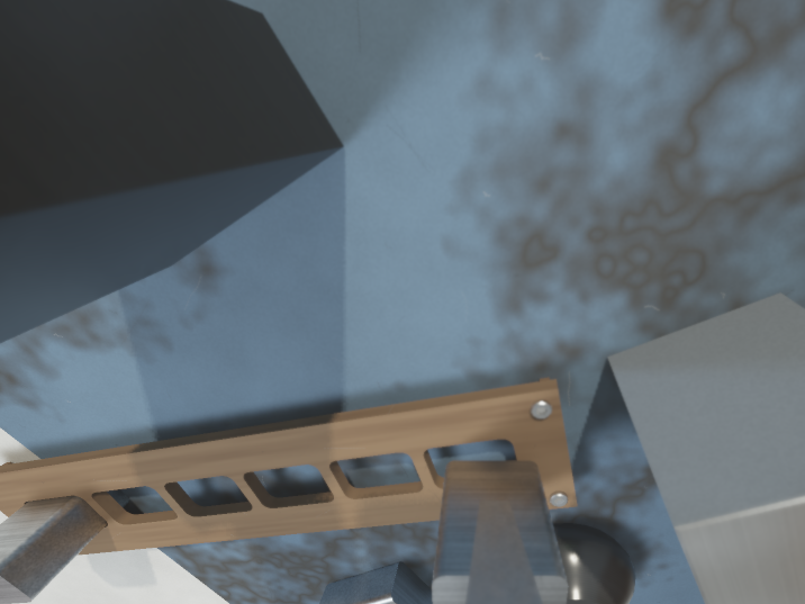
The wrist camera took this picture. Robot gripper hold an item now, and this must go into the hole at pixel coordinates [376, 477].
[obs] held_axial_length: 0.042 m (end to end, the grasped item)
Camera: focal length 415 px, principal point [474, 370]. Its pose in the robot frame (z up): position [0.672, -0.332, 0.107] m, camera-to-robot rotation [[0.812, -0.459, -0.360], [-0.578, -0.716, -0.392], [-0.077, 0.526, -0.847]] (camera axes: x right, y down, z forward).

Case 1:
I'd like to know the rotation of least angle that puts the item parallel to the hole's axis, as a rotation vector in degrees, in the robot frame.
[7, -10, 0]
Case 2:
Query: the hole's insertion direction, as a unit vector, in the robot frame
[0.00, 0.00, -1.00]
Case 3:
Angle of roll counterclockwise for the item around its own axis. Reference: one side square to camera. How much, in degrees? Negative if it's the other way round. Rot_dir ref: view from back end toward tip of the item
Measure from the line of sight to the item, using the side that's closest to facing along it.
-4
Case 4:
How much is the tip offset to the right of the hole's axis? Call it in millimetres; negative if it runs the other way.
36
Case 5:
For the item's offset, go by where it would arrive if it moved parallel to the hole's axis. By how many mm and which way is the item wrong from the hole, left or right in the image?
36 mm right
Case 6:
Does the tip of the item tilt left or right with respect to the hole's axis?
left
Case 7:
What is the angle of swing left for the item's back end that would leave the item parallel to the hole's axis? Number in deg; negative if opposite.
2
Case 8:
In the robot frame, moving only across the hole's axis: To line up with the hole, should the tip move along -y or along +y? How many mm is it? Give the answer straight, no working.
+y, 16 mm
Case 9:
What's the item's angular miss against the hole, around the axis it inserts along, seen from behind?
13 degrees clockwise
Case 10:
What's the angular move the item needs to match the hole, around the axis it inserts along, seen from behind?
13 degrees counterclockwise
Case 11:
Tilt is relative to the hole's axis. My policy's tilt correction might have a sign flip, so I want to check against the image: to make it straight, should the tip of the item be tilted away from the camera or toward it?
The tip should be tilted toward the camera.
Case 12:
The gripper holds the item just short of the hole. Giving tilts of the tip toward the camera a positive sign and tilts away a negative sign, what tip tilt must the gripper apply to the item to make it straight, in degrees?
+12°
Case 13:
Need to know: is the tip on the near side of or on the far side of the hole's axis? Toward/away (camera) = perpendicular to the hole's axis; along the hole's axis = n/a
near side
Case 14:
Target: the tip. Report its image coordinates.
[491, 485]
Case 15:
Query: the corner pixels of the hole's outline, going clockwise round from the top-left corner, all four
[326, 462], [408, 451], [425, 491], [347, 500]
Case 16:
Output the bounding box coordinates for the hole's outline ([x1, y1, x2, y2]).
[326, 451, 425, 500]
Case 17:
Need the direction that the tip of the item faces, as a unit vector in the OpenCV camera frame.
[0.00, -0.35, 0.94]
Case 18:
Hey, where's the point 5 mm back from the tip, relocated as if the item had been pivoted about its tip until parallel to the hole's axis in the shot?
[490, 498]
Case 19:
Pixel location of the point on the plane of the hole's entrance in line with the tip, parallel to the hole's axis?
[492, 467]
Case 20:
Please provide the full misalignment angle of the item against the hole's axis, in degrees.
12 deg
